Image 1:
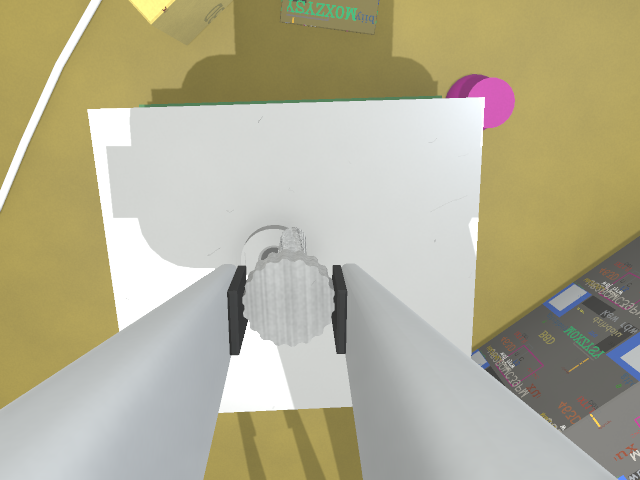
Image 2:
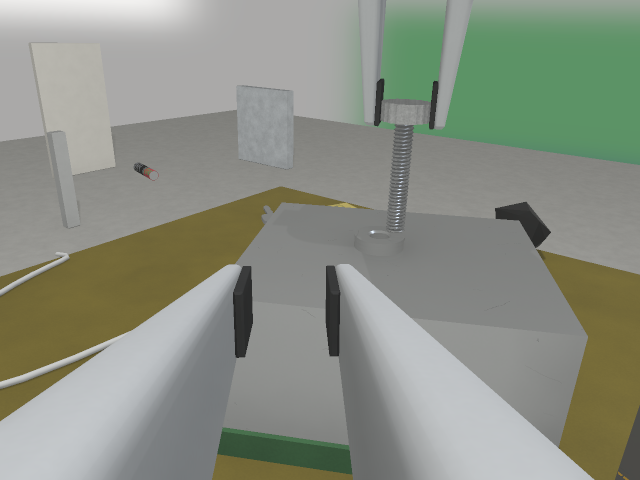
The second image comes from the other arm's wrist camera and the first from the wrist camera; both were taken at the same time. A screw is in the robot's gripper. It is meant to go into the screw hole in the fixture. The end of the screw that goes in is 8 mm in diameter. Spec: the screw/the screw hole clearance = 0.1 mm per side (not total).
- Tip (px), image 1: [293, 239]
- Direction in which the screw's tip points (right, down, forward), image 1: [-0.04, -0.25, 0.97]
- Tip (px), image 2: [395, 229]
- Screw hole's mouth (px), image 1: [274, 260]
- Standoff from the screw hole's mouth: 0.1 mm
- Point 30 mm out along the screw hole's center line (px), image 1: [267, 295]
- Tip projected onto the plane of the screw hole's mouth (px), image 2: [395, 230]

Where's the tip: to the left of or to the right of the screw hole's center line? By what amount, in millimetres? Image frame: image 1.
5.0 mm right

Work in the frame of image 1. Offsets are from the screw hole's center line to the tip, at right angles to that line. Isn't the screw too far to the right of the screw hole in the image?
Yes

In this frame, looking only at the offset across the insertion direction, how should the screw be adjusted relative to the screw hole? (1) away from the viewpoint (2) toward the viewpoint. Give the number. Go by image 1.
1

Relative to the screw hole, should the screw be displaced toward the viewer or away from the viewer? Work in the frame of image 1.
Away from the viewer
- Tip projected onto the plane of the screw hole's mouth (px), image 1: [293, 239]
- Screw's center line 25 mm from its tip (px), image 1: [291, 263]
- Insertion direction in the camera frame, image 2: [-0.03, 0.92, 0.38]
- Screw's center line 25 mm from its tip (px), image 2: [400, 172]

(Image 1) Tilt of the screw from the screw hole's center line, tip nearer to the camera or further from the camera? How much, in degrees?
0°
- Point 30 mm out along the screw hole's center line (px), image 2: [384, 163]
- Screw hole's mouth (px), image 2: [379, 234]

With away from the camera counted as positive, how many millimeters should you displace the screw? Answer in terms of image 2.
-6.7 mm

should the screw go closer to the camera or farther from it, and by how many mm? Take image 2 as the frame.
closer to the camera, 6.7 mm

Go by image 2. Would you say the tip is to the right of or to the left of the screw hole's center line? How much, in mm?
6.3 mm right

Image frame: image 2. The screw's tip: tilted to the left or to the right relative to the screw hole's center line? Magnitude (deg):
0°
